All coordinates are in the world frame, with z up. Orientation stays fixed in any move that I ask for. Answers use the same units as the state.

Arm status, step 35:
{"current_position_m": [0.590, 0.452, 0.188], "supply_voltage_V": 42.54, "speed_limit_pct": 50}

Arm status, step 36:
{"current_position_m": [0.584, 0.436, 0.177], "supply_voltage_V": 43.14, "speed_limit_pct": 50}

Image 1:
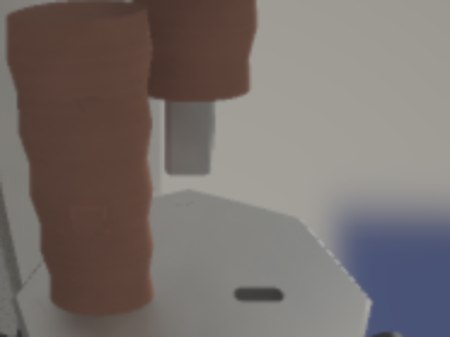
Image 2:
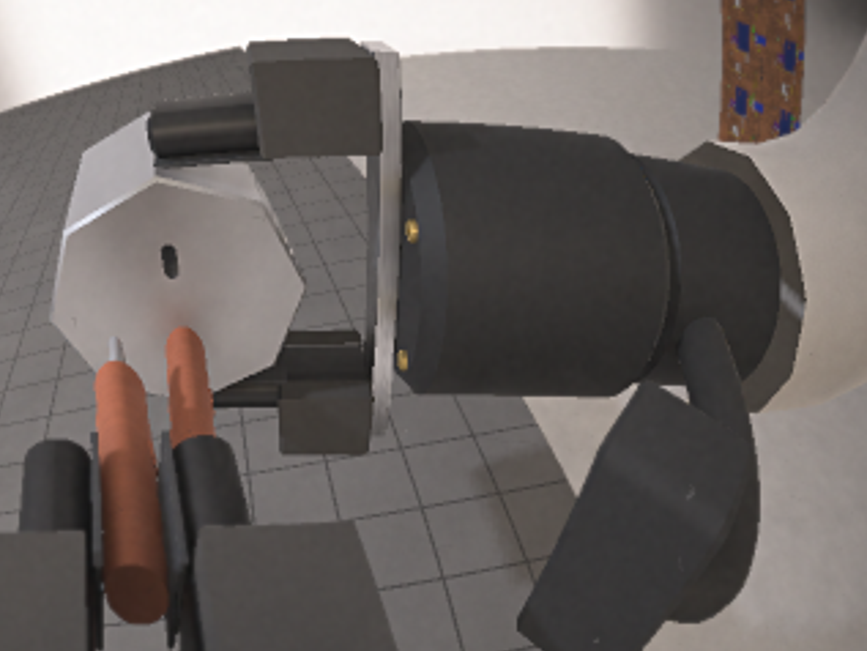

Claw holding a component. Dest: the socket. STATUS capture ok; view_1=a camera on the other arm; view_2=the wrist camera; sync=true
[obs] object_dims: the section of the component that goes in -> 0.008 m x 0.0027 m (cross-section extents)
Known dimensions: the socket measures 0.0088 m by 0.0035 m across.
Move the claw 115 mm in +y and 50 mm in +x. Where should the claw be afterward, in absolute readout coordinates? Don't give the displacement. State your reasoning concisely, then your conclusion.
Now at [0.584, 0.436, 0.177]
Move by [0.050, 0.115, 0.000]
x: 0.584 + 0.050 = 0.634
y: 0.436 + 0.115 = 0.551
z: 0.177 + 0.000 = 0.177
Answer: [0.634, 0.551, 0.177]

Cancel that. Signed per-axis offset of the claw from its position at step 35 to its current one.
[-0.006, -0.016, -0.011]
